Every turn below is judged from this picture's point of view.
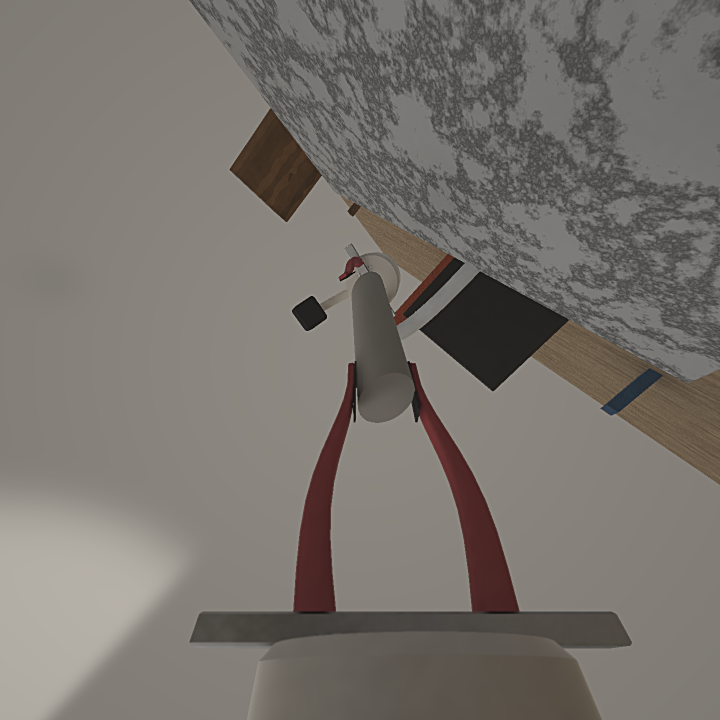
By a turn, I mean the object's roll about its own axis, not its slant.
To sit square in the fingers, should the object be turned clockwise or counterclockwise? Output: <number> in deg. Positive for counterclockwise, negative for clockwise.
20
